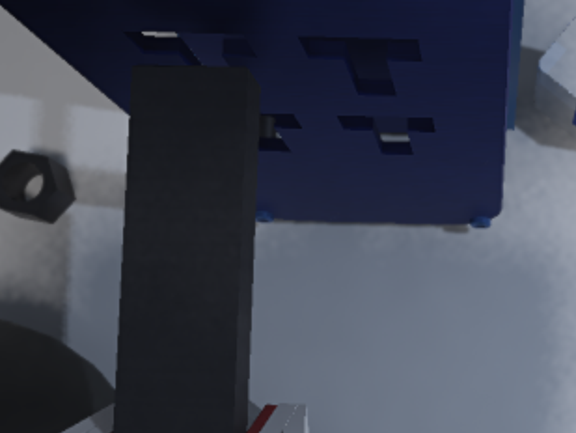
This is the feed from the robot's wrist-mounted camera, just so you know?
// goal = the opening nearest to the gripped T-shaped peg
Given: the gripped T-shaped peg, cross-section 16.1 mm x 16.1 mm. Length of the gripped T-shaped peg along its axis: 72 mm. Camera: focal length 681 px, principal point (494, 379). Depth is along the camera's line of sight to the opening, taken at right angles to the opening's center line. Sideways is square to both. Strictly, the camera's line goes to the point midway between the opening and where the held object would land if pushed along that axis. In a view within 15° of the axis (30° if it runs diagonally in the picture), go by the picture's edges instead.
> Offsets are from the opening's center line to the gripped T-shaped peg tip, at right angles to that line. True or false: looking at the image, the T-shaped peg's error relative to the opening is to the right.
True
